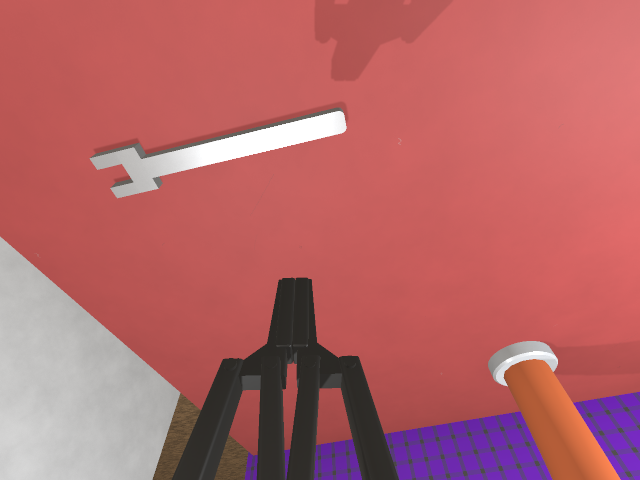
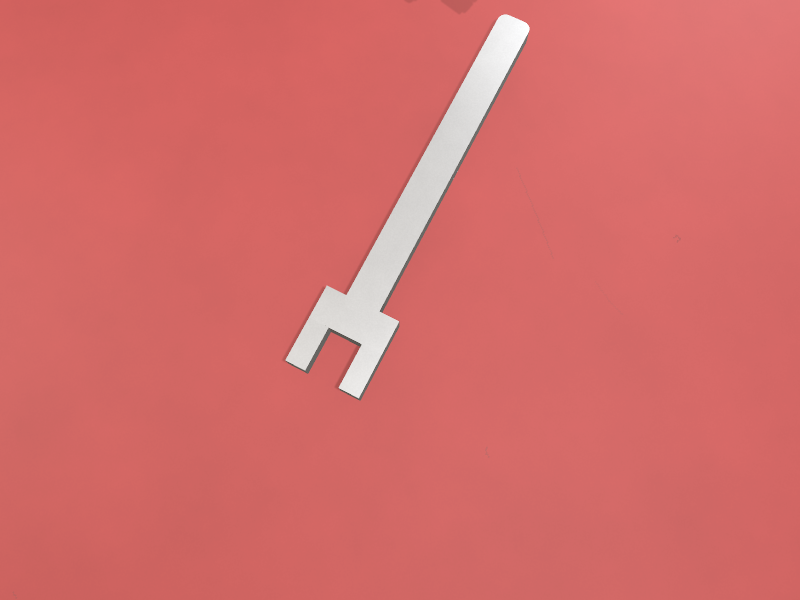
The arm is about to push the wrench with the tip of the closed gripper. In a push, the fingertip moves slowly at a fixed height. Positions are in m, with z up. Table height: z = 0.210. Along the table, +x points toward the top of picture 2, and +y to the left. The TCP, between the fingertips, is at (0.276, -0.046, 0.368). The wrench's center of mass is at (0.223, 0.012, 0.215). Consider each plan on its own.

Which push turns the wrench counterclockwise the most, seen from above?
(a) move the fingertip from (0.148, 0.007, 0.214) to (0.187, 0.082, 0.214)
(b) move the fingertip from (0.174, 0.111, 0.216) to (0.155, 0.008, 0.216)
(b)

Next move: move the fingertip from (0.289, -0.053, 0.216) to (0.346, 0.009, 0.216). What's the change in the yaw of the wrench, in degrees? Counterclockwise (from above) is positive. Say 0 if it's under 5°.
25

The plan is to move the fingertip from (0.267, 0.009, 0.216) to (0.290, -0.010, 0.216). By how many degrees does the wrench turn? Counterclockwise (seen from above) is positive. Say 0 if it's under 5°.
0
